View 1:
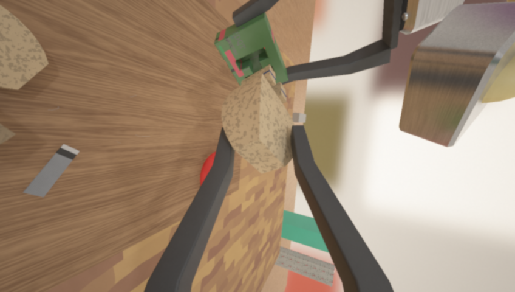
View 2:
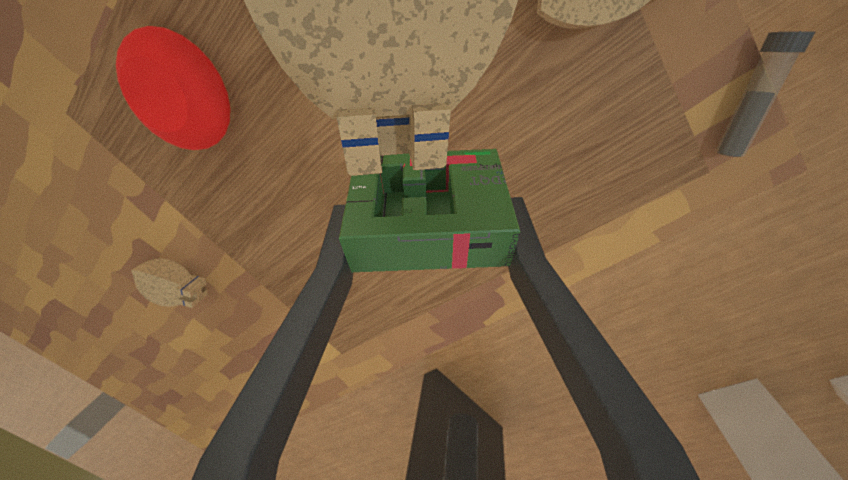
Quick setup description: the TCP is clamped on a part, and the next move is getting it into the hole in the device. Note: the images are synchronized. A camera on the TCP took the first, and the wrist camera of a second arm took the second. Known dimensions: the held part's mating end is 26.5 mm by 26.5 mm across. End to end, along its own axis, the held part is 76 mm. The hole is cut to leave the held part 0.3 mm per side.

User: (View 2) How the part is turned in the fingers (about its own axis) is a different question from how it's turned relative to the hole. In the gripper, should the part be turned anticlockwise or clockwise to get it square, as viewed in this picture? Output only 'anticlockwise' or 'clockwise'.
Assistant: clockwise
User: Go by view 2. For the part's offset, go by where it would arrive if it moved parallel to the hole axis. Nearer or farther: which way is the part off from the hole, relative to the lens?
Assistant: Nearer
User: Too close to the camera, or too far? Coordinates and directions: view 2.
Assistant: Too close.
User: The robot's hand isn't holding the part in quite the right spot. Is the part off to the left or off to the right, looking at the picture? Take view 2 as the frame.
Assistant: It's off to the left.
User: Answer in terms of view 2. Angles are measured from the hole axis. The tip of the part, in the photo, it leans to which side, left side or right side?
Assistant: left
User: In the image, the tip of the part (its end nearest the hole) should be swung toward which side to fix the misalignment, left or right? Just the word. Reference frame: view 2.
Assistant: right
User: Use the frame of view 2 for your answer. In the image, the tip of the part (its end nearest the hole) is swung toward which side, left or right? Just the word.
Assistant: left
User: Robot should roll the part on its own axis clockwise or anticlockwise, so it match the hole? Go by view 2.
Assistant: clockwise
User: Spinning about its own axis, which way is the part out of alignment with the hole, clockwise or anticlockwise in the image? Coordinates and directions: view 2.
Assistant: It's out anticlockwise.
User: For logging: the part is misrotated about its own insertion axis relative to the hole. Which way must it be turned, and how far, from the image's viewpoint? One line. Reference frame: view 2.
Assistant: clockwise 9 degrees
